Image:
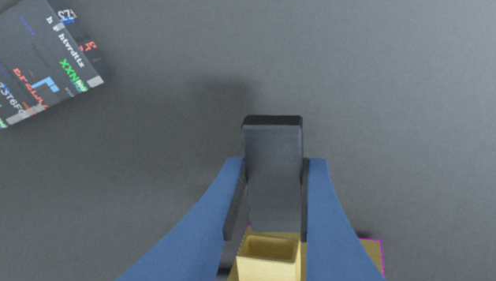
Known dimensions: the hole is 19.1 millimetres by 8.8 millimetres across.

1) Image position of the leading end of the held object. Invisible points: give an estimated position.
x=277, y=225

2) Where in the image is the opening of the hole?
x=268, y=247

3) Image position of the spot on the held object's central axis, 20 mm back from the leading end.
x=275, y=181

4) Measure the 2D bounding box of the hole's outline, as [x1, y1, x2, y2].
[240, 235, 295, 260]

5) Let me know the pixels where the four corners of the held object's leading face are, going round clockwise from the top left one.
x=256, y=217, x=301, y=218, x=300, y=232, x=253, y=231

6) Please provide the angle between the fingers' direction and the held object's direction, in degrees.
91

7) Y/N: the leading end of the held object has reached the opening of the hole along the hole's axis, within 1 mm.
No

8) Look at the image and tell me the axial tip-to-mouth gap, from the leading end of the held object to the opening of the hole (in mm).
10

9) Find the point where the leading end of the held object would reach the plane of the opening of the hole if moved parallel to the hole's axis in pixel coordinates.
x=278, y=244

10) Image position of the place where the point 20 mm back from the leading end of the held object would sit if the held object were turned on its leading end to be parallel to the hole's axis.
x=275, y=181

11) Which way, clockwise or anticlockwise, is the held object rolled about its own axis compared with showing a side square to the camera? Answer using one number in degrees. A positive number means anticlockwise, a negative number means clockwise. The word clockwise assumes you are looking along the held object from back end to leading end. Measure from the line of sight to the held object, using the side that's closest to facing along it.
-8

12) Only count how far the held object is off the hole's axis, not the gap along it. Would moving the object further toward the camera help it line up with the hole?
Yes

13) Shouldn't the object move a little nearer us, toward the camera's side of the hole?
Yes

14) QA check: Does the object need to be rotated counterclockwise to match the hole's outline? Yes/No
No

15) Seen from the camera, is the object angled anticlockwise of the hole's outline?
Yes

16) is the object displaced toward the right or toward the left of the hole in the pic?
toward the right

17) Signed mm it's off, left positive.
-4 mm

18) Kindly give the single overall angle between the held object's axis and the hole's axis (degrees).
0
